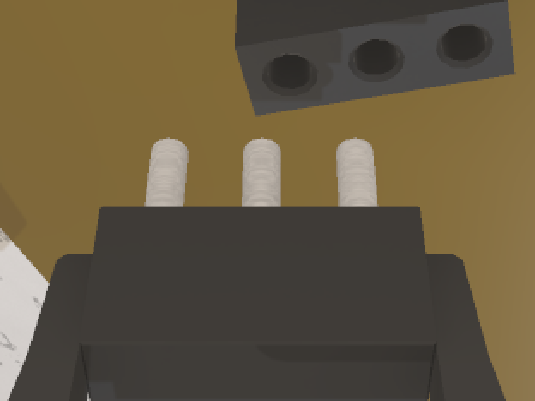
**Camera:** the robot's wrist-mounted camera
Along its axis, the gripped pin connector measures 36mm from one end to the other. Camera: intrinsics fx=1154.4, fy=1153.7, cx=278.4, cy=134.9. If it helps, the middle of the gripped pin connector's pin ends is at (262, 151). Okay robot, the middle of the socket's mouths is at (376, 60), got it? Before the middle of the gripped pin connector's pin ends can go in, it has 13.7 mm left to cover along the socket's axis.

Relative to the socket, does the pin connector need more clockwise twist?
No.

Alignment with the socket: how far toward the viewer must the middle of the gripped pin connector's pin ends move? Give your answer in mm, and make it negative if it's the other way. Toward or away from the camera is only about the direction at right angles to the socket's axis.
3.3

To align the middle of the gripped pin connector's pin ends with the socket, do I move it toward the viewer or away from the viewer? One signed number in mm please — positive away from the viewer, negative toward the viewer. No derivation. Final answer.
-3.3

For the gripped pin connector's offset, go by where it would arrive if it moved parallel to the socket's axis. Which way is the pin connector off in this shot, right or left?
It's off to the left.

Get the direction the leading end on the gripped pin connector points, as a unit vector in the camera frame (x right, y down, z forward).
[0.00, -0.67, 0.74]

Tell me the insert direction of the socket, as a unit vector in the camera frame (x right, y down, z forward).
[0.00, -0.67, 0.74]

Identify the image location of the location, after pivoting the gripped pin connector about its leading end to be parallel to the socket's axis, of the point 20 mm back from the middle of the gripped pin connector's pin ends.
(260, 268)

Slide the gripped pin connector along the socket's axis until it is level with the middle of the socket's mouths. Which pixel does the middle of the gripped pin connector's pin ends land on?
(263, 84)
